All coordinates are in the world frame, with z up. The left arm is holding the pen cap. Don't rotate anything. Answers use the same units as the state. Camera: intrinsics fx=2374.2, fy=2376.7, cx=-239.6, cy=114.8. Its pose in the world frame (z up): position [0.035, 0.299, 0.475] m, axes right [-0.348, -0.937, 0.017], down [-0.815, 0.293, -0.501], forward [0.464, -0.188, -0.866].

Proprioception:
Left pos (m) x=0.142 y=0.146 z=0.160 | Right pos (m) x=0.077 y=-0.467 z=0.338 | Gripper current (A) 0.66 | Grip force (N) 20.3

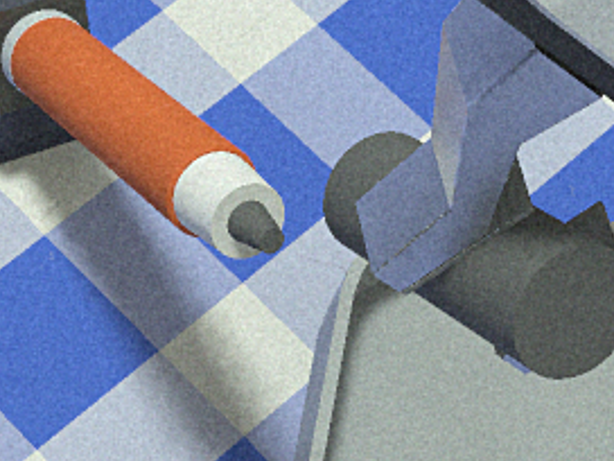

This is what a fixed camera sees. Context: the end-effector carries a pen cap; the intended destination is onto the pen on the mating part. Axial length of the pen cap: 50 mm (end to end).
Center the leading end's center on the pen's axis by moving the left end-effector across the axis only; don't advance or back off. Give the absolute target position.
x=0.136 y=0.159 z=0.152
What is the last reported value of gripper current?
0.66 A
